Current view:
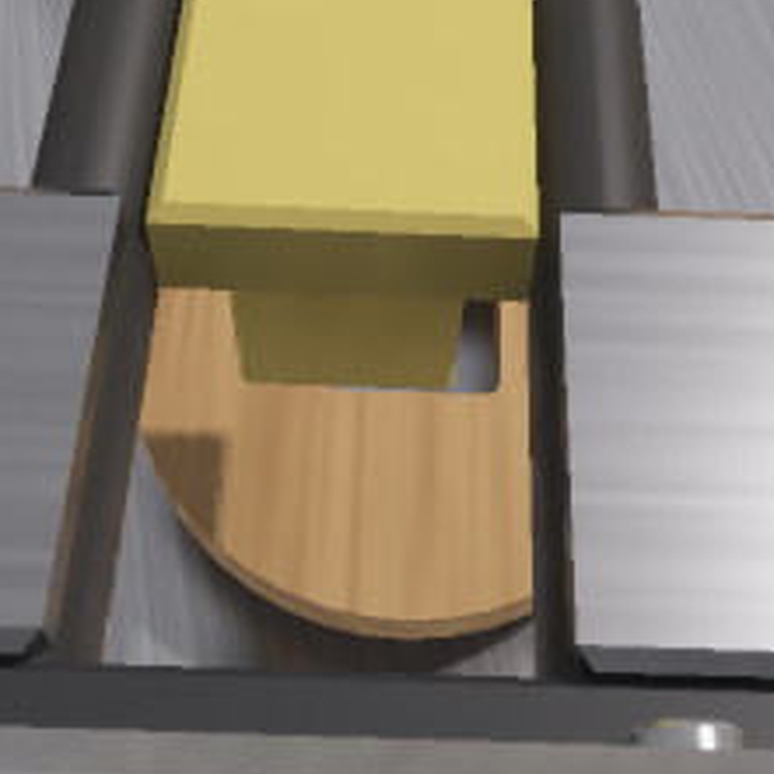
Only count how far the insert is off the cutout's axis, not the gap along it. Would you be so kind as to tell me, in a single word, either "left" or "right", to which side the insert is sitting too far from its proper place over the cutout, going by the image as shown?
left
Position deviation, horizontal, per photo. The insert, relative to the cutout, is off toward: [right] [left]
Left
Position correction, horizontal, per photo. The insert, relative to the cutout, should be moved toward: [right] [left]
Right
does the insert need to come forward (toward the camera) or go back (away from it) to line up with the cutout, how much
back, 15 mm
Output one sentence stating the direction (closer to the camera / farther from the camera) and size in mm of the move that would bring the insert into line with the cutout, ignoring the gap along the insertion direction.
Move it 15 mm farther from the camera.
